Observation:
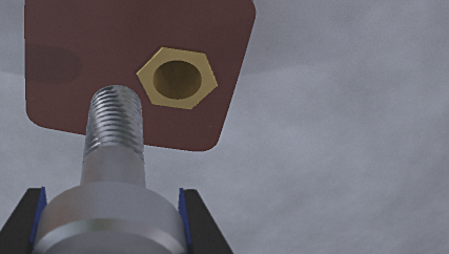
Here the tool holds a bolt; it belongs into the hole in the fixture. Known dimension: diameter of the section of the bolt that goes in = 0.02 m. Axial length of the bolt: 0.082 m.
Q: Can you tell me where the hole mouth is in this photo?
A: (177, 80)

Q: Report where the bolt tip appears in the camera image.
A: (115, 105)

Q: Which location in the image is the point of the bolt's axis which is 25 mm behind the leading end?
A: (114, 142)

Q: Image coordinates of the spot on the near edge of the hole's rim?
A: (180, 60)

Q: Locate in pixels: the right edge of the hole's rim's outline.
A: (201, 83)

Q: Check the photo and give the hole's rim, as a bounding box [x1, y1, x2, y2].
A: [152, 60, 201, 99]

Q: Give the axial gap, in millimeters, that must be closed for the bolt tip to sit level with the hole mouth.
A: 25.4 mm

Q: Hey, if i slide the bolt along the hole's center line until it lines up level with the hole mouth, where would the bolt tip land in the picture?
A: (123, 67)

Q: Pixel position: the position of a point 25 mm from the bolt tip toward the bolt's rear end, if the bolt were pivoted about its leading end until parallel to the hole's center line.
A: (106, 151)

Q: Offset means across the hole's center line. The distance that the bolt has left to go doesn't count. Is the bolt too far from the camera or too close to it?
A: Too close to the camera, by 3.4 mm.

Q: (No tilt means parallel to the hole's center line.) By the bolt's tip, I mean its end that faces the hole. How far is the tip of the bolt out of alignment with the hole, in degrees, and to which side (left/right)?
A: 6 degrees, left

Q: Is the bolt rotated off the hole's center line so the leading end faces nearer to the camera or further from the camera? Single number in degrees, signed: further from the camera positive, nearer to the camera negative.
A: 10

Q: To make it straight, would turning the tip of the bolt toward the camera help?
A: Yes

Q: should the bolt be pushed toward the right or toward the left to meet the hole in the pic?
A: toward the right

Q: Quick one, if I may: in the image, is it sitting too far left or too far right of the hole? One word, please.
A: left
